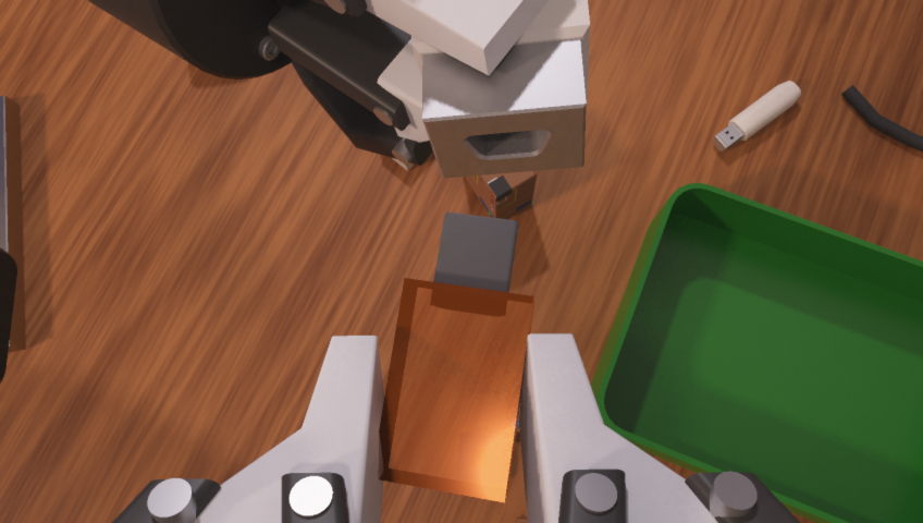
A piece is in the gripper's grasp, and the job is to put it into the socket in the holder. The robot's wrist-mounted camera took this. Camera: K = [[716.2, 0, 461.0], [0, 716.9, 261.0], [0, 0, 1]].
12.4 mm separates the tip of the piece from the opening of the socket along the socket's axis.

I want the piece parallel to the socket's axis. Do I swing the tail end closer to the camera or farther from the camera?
closer

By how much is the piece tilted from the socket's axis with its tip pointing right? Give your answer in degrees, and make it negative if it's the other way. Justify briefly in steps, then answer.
Tip at [482, 219]
30 mm back along its center line: [451, 422]
If it were straight, that would be at [488, 423]
The difference has a component of 38.8 px left
At about 7.22 px/mm, that's 38.8 / 7.22 = 5.4 mm
Its tail end leans asin(5.4 / 30) = 10° that way, so its tip points right
Answer: 10

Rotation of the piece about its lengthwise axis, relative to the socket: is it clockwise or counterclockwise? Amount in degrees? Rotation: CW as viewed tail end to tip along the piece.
3° clockwise

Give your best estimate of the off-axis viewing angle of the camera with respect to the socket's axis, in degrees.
59

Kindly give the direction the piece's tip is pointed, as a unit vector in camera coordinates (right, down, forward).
[0.15, -0.98, 0.14]

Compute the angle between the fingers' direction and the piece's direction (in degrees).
40

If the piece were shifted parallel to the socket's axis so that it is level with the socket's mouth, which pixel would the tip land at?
[481, 148]
